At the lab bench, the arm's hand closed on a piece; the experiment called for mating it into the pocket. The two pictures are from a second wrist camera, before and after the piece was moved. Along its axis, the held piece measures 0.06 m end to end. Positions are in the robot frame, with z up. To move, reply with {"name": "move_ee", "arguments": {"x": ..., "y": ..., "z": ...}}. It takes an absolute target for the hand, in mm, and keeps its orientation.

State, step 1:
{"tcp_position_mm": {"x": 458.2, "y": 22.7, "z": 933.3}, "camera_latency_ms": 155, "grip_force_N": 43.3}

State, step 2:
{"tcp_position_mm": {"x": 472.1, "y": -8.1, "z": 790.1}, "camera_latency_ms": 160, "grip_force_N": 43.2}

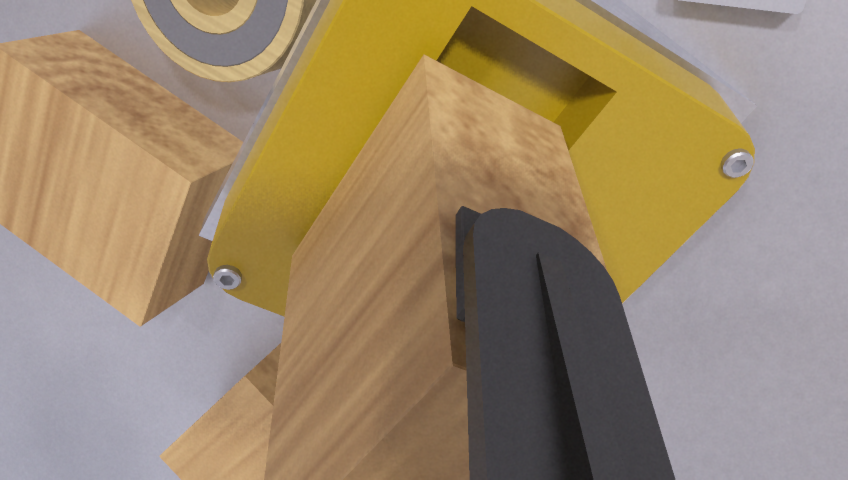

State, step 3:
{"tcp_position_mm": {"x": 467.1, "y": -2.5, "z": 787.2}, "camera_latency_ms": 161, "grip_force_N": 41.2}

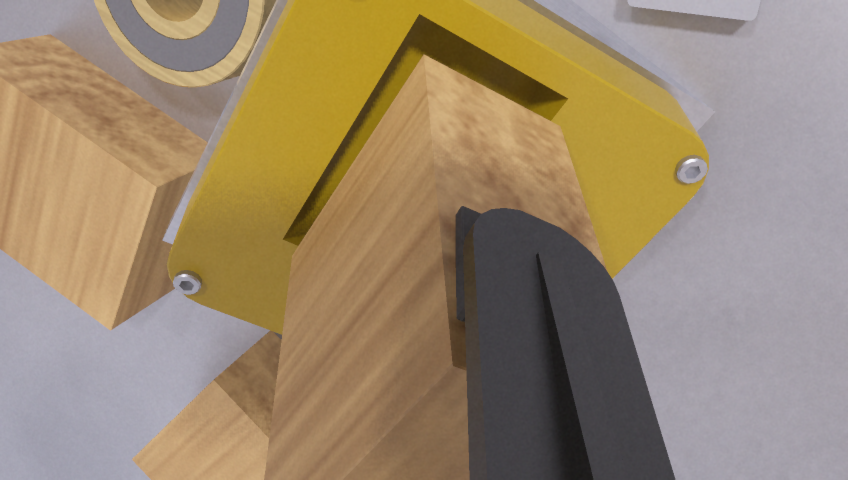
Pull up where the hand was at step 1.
{"x": 458.2, "y": 22.7, "z": 933.3}
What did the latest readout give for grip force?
41.2 N
